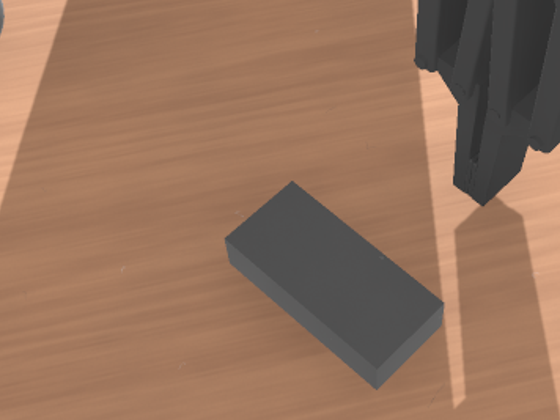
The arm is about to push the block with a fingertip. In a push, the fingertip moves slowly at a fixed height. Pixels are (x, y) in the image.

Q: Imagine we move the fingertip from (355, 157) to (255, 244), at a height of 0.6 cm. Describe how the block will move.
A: It slides, and turns counterclockwise by about 40° (seen from above).
